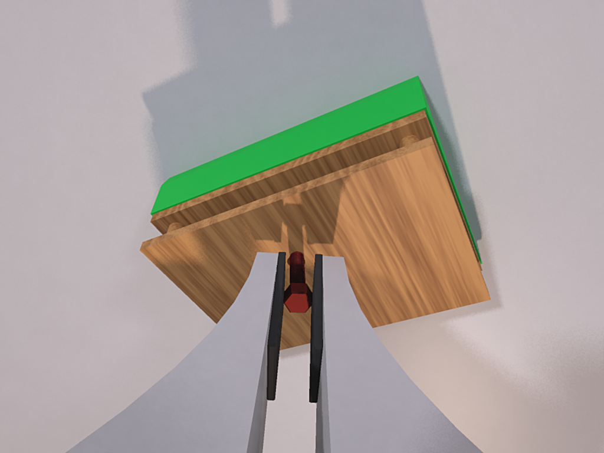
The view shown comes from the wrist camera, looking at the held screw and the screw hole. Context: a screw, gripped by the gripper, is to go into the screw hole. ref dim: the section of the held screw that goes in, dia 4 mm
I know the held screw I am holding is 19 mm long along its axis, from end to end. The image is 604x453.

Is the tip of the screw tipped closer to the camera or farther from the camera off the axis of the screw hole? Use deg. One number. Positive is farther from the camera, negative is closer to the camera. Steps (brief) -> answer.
If it were straight, the screw would be seen about 48° from end-on
It's seen about 33° from end-on
Its back end leans 48 - 33 = 15° closer to the camera, so its tip points farther from the camera
=> 15
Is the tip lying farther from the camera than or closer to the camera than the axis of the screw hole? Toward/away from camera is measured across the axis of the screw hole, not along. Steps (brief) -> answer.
Tip at [296, 257], screw hole at [296, 261]
Gap along the axis ≈ 0.6 mm
Pushed straight in, it lands at [296, 255]
Its miss has a component of 6.2 px closer to the camera
Scale that way ≈ 2.53 px/mm
Offset = 6.2 / 2.53 = 2.5 mm
=> closer
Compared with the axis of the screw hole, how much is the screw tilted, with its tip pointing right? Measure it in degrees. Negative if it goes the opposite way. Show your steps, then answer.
Tip at [296, 257]
10 mm back along its center line: [297, 279]
If it were straight, that would be at [294, 286]
The difference has a component of 2.2 px right
At about 4.05 px/mm, that's 2.2 / 4.05 = 0.5 mm
Its back end leans asin(0.5 / 10) = 3° that way, so its tip points left
=> -3
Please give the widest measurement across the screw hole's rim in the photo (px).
18
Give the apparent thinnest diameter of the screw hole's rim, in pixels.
12
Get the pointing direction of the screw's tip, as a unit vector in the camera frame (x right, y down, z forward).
[-0.03, -0.51, 0.86]
